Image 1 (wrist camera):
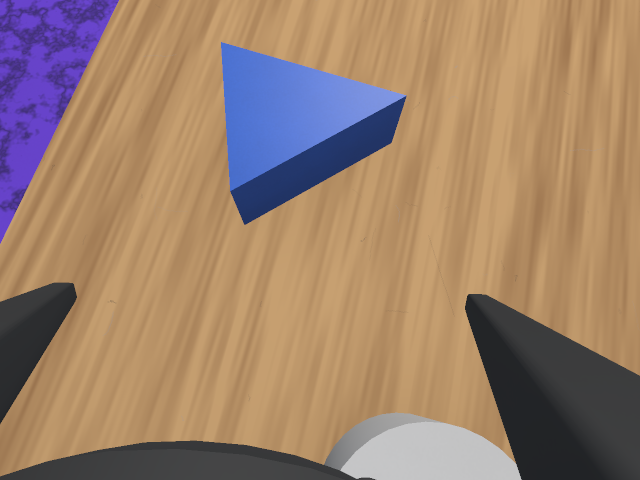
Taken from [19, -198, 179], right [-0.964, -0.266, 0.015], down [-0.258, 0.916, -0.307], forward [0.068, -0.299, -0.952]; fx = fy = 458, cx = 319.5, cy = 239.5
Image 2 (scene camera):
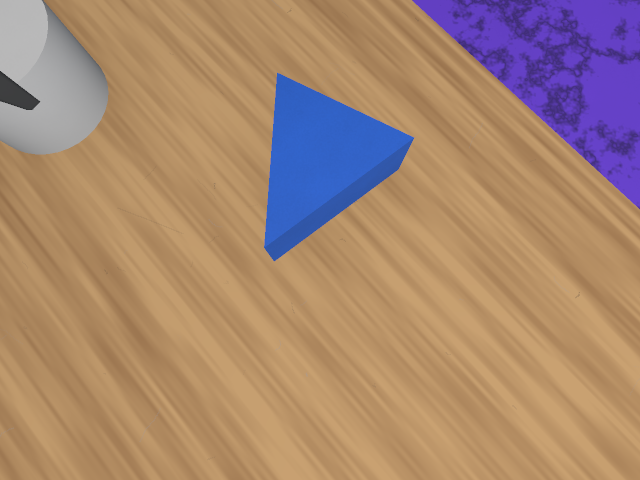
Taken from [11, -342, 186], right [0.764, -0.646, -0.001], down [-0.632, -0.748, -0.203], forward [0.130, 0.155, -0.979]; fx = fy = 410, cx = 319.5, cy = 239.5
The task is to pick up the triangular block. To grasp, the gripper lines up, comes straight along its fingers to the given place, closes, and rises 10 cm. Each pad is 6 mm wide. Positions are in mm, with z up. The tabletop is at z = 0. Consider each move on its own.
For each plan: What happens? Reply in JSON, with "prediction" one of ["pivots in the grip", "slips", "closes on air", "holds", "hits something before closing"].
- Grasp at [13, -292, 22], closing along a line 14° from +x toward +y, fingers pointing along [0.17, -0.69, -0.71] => {"prediction": "hits something before closing"}
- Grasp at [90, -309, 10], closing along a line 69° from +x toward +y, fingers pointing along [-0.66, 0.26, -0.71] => {"prediction": "closes on air"}
